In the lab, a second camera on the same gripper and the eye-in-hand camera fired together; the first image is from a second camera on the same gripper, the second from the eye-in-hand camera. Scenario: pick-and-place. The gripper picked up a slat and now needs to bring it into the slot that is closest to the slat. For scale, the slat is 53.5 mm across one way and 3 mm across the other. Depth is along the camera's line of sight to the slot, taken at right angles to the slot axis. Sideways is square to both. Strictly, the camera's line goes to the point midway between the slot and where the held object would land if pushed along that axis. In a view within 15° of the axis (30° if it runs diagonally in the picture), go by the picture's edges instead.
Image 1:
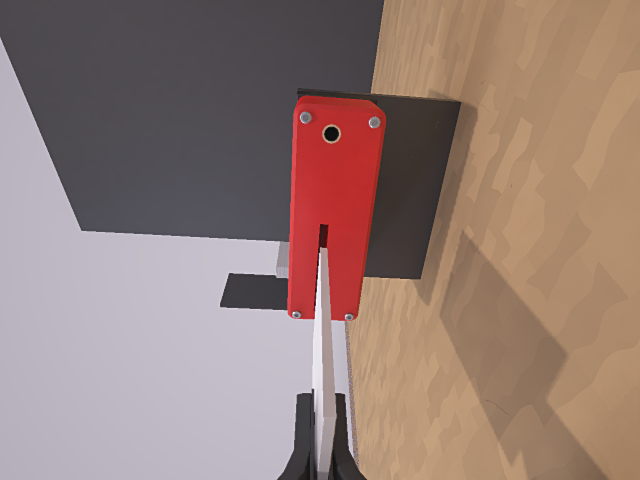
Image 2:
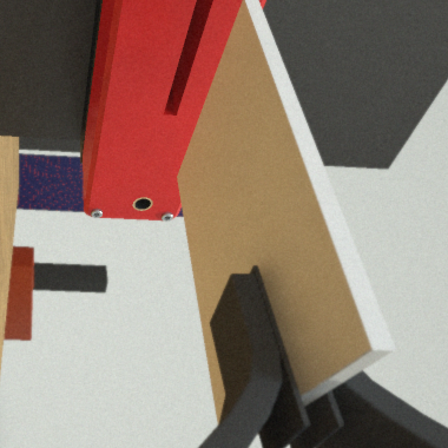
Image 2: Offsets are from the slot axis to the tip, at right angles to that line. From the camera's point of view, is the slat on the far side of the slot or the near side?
The far side

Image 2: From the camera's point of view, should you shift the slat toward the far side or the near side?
The near side

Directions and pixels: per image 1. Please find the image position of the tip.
[319, 297]

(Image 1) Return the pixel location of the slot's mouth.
[320, 270]

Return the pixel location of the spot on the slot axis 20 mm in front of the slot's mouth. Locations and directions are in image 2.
[204, 78]

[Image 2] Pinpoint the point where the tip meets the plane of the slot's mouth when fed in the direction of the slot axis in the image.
[195, 43]

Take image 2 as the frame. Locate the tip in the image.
[209, 103]

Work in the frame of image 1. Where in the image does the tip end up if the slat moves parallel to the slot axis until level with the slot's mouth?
[319, 267]

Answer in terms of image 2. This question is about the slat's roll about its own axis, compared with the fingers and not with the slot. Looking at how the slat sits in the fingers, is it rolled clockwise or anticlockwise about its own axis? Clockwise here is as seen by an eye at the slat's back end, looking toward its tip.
clockwise

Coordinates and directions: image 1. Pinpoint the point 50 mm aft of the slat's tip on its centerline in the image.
[320, 386]

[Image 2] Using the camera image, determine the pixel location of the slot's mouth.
[194, 35]

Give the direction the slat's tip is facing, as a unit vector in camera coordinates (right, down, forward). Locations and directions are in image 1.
[-0.02, -0.45, 0.89]

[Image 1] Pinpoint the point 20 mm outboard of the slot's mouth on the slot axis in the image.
[321, 292]

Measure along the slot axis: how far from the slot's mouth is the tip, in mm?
27 mm

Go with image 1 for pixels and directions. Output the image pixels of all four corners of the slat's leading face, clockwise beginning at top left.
[320, 247], [327, 247], [319, 341], [313, 341]

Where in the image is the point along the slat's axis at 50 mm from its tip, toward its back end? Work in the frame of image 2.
[248, 262]
